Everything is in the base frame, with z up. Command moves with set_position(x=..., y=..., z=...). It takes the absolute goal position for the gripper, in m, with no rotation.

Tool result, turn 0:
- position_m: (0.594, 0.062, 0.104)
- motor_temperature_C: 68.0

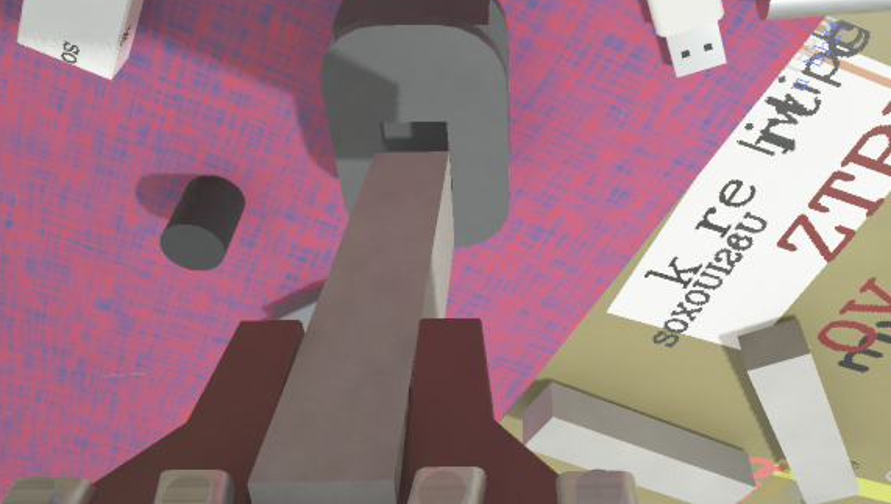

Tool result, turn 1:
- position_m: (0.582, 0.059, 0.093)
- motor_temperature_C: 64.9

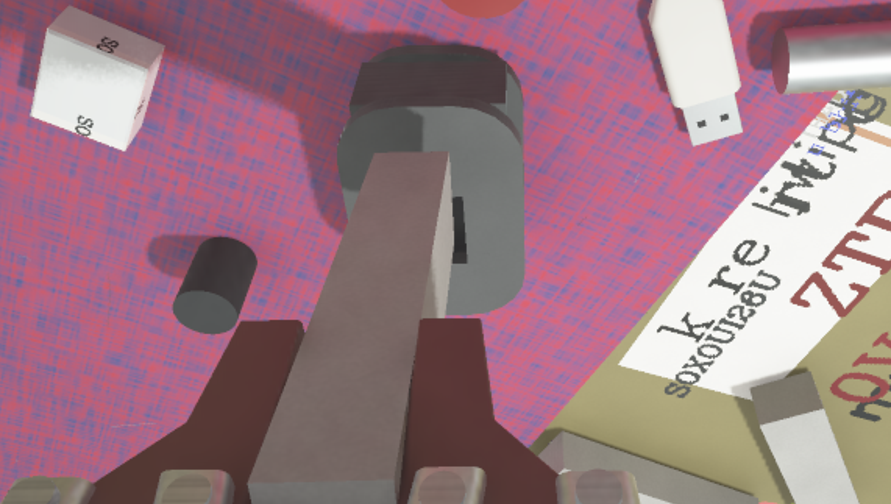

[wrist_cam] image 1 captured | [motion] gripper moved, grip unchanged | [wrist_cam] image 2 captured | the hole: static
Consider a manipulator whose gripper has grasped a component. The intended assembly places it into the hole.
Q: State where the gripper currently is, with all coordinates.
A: (0.582, 0.059, 0.093)

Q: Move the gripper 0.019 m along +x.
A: set_position(x=0.601, y=0.059, z=0.093)

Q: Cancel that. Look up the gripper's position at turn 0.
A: (0.594, 0.062, 0.104)
